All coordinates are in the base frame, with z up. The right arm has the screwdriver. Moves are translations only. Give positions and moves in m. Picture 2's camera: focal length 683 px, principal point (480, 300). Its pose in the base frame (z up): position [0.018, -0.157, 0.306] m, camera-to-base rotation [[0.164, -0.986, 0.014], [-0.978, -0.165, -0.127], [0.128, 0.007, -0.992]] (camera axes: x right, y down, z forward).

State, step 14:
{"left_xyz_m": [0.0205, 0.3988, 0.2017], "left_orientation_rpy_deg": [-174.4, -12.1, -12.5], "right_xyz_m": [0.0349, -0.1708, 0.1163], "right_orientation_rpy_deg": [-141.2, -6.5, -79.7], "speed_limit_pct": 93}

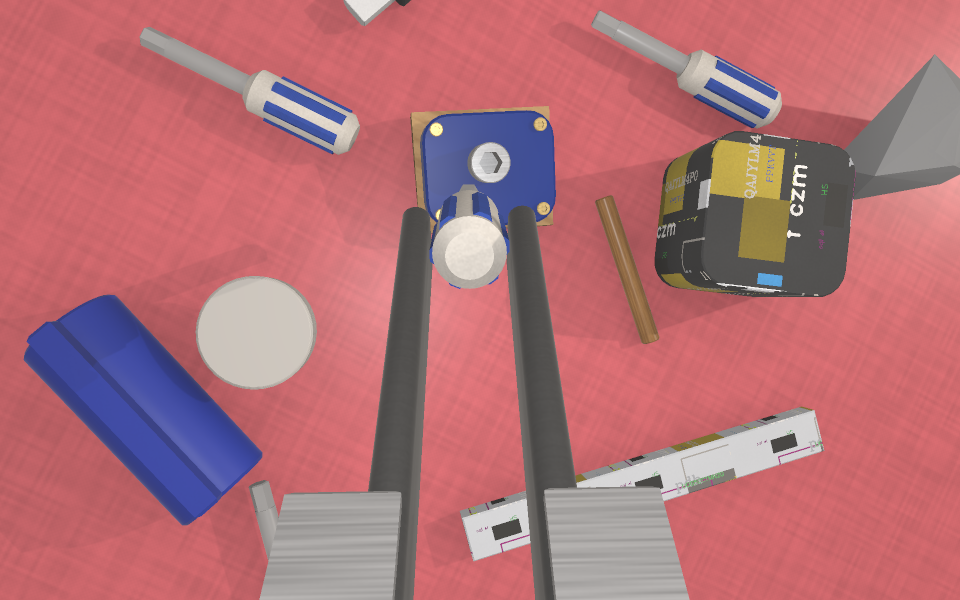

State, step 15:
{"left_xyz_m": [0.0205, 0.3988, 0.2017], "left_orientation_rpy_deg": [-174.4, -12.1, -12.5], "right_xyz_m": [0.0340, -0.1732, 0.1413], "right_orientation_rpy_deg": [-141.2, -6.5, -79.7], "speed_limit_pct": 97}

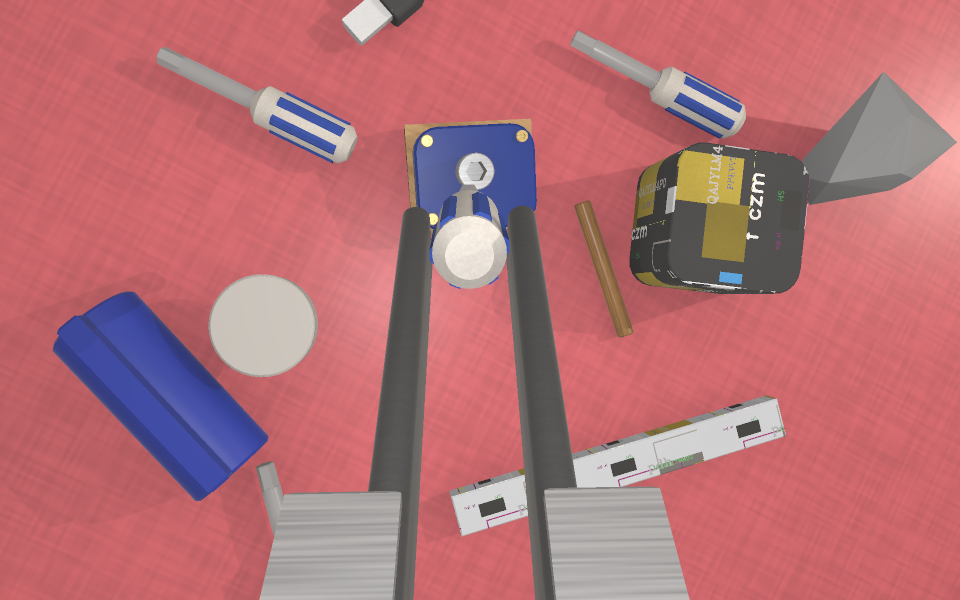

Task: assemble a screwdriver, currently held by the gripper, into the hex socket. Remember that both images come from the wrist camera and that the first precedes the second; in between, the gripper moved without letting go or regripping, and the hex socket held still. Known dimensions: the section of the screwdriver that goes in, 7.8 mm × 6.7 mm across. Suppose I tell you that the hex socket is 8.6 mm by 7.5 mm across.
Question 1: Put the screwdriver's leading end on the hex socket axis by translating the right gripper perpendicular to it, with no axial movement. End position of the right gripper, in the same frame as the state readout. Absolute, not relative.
[0.0431, -0.1798, 0.1426]
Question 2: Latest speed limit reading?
97%
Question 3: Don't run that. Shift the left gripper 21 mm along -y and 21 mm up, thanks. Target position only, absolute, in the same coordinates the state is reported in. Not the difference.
[0.0205, 0.3778, 0.2227]
